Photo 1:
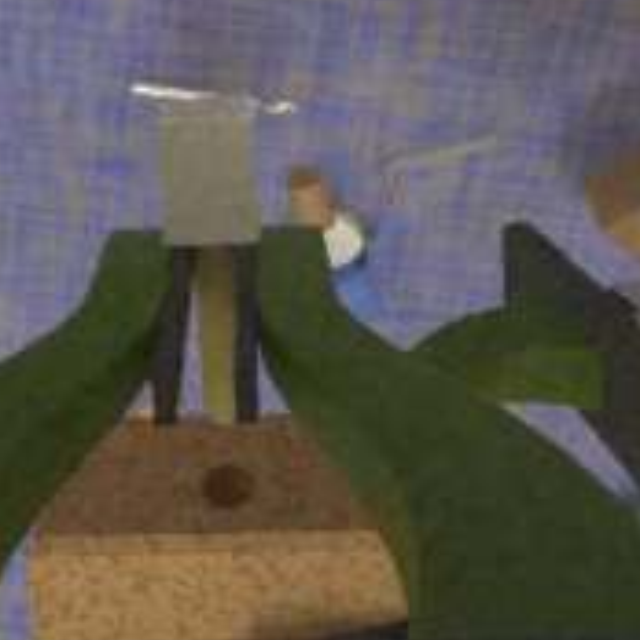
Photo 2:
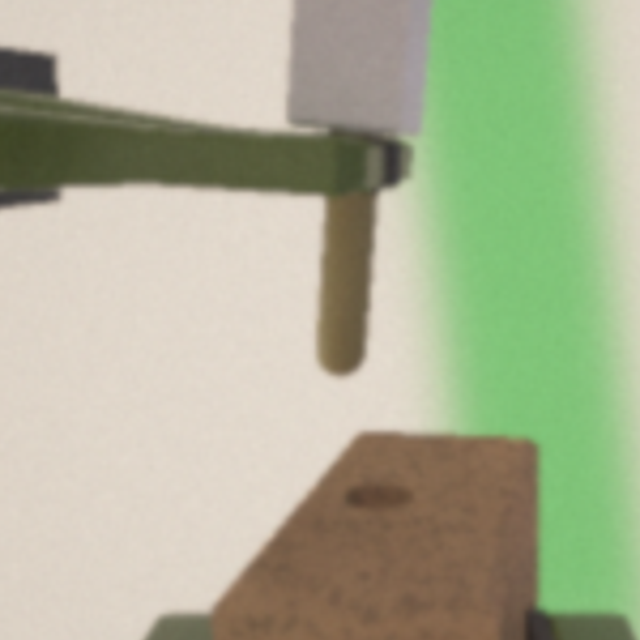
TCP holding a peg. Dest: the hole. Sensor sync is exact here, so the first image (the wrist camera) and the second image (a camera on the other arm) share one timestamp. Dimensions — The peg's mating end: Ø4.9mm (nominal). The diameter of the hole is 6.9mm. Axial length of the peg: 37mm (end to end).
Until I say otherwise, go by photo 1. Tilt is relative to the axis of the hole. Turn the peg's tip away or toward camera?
away
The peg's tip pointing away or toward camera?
toward
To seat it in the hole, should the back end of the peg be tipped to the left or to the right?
right
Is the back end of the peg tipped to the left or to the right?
left
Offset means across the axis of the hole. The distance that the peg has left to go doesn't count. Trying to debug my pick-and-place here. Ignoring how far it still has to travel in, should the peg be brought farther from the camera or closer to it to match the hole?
Farther
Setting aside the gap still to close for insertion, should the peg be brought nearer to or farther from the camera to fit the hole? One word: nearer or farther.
farther
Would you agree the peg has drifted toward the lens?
Yes
